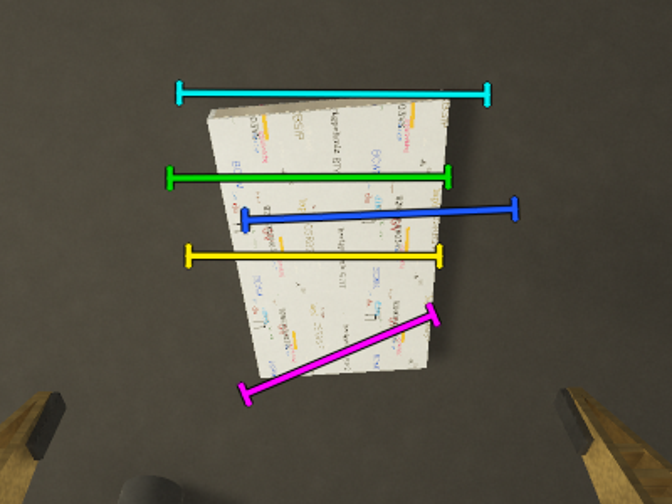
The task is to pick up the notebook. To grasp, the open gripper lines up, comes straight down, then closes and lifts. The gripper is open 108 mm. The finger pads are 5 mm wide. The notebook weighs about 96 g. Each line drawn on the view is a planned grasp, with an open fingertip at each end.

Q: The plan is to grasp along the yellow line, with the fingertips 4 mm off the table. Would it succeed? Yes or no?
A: Yes
